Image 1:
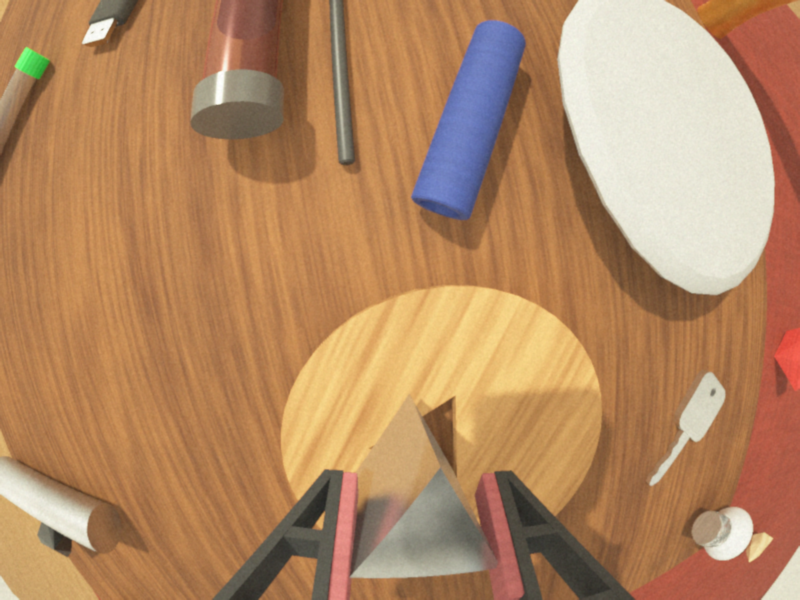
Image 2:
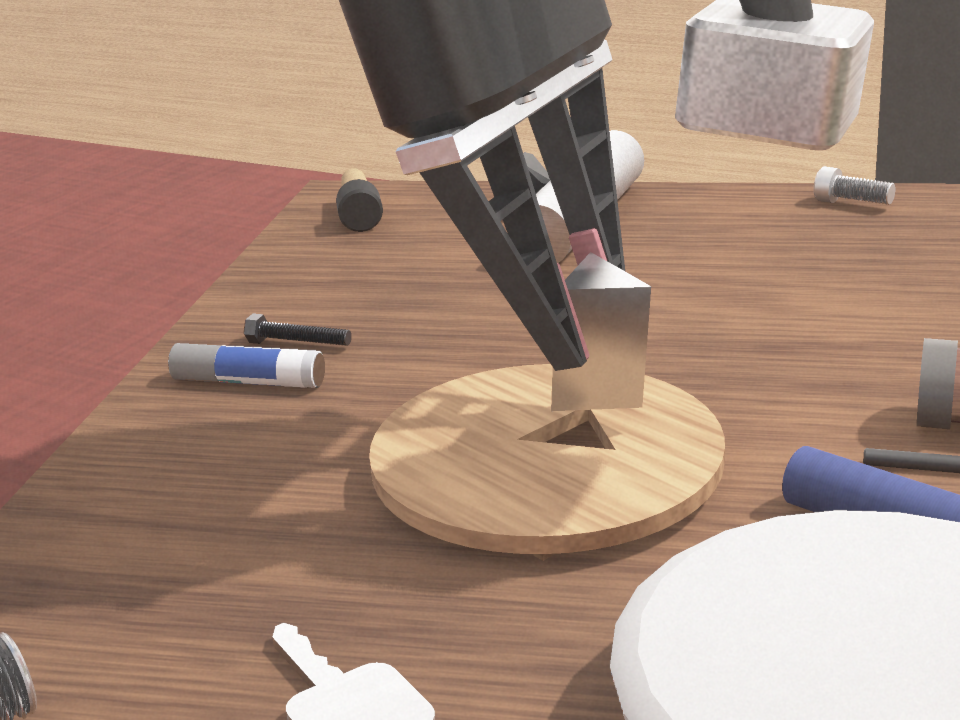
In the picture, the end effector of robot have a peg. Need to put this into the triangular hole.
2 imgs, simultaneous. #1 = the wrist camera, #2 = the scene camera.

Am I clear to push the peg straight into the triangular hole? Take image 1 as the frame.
No. Swing the peg's rear end 4° left and 5° farther from the camera, pivoting on its leading end. Roll it 23° clockwise, as seen from its rear end. Shift the peg 4.9 mm right and 4.2 mm farther from the camera. Then push it straight in.
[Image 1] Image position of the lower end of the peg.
(406, 448)
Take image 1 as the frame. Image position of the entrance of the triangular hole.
(427, 443)
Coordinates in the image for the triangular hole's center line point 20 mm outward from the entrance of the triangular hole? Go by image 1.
(438, 493)
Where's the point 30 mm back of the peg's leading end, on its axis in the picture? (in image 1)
(428, 533)
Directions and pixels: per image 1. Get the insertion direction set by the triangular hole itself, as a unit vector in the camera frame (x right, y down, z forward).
[-0.04, -0.11, 0.99]
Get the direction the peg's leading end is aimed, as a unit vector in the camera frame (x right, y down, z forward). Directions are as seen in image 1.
[-0.09, -0.02, 1.00]
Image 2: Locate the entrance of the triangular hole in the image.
(573, 430)
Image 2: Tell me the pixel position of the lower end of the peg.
(592, 395)
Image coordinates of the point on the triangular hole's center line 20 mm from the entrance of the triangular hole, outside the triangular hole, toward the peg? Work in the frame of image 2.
(570, 357)
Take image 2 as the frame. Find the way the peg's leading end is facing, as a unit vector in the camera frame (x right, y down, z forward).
[0.00, 0.87, 0.50]
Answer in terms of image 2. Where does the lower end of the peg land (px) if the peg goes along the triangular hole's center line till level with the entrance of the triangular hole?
(593, 422)
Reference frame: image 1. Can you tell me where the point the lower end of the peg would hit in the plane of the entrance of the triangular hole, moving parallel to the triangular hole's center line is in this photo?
(404, 432)
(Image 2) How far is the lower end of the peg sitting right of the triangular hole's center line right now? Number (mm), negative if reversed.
+5.0
